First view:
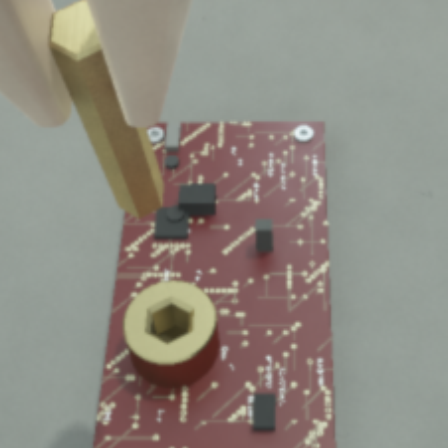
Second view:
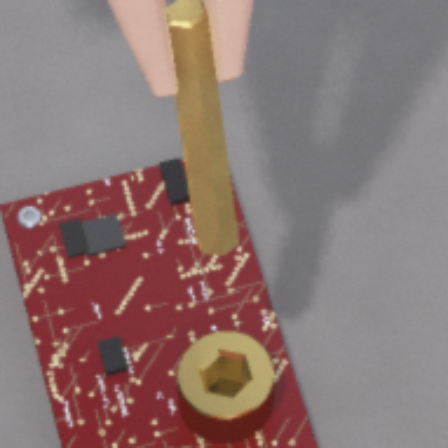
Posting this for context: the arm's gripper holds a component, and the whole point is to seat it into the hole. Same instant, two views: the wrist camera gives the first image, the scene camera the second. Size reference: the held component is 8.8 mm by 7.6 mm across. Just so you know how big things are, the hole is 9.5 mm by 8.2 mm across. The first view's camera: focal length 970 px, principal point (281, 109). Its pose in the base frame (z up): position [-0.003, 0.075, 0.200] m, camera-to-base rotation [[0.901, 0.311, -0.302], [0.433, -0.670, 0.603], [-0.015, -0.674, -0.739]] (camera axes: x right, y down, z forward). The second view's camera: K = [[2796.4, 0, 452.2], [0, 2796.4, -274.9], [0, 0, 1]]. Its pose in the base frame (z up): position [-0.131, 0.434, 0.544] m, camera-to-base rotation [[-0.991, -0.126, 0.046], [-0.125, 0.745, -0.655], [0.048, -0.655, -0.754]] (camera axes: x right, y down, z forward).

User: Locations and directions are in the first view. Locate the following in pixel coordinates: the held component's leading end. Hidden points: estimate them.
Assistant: (141, 196)
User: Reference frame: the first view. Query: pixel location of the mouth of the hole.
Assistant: (169, 319)
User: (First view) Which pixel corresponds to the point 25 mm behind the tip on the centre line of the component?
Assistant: (120, 138)
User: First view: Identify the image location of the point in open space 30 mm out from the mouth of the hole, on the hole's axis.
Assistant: (154, 239)
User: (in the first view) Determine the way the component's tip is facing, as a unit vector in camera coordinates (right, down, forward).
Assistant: [0.00, 0.43, 0.90]
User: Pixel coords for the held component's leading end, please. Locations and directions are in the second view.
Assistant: (218, 243)
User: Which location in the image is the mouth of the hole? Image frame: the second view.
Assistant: (225, 373)
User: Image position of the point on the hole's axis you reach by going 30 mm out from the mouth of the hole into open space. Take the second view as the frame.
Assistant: (223, 301)
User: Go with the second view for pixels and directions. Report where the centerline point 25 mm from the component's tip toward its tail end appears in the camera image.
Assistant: (204, 147)
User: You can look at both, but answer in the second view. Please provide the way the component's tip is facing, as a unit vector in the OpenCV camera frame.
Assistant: [0.06, 0.83, 0.55]
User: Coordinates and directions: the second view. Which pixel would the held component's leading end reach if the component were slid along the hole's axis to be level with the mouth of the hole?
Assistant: (221, 360)
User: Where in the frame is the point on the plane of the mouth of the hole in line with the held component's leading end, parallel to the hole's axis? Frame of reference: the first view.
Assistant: (168, 332)
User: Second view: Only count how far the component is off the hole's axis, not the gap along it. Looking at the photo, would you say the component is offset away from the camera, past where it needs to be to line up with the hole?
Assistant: Yes
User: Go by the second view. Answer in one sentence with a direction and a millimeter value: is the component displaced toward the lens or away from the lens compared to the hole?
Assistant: It is displaced 3.0 mm away from the lens.
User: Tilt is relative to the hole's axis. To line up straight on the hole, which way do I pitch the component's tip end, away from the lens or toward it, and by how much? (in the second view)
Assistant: Away from the lens, 16°
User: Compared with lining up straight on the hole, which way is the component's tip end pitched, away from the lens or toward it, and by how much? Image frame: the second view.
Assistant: Toward the lens, 16°
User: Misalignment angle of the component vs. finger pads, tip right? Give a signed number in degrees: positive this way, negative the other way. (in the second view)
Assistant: 0
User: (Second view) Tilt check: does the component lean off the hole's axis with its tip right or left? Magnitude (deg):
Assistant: right, 5°
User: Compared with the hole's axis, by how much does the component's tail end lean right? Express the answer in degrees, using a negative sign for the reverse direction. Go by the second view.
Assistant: -5
